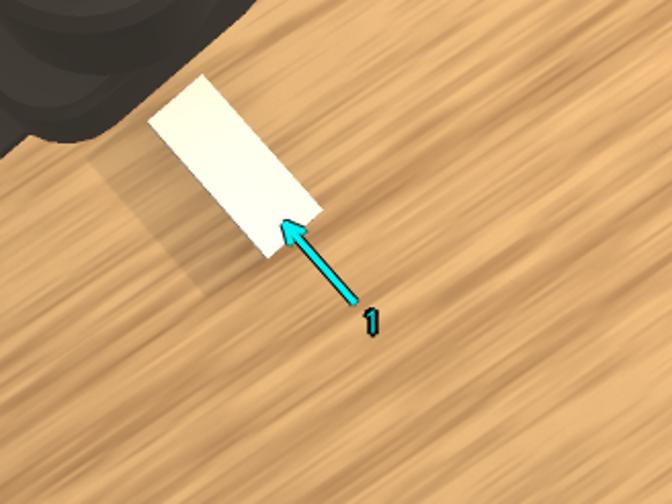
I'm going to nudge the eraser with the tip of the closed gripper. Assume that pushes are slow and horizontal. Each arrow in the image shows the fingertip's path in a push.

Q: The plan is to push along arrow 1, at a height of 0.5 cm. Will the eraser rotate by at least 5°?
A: No.
